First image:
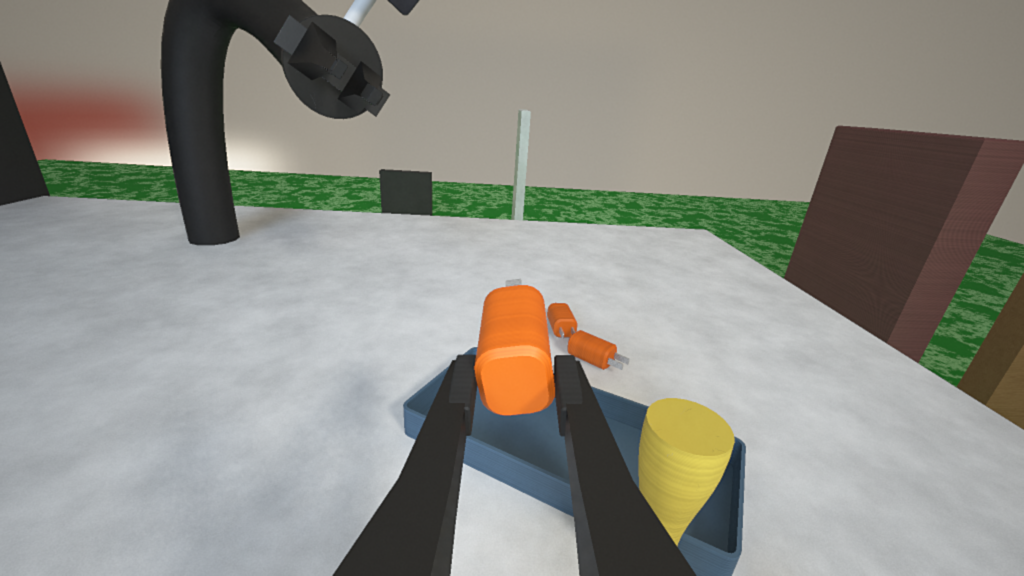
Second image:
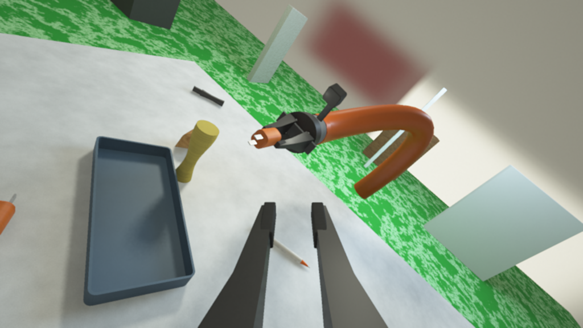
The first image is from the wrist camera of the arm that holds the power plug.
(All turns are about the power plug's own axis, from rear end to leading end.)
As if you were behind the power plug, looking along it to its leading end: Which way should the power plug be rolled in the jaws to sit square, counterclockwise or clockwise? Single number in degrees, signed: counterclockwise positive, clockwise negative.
-8
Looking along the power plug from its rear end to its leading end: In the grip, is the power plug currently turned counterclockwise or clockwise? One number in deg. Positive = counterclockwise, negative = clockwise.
8
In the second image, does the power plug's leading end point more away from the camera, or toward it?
toward
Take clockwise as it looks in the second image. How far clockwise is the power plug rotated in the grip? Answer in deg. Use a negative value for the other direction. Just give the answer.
8
